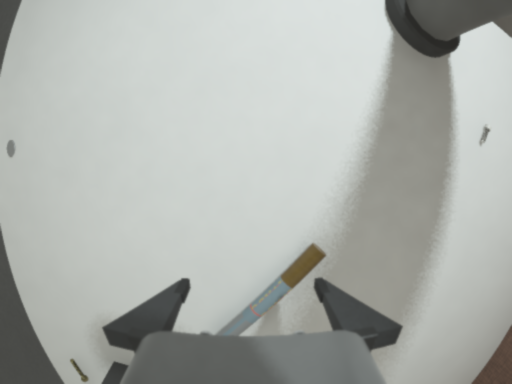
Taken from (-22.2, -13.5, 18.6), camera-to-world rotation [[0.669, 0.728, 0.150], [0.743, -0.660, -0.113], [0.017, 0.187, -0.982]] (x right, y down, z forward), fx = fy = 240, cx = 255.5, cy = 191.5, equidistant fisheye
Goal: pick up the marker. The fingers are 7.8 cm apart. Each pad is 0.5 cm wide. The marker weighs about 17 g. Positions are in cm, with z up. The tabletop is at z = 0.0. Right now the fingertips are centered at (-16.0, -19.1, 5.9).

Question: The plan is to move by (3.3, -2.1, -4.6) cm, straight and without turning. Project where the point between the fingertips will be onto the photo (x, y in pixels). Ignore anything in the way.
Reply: (259, 293)

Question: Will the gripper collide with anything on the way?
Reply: No
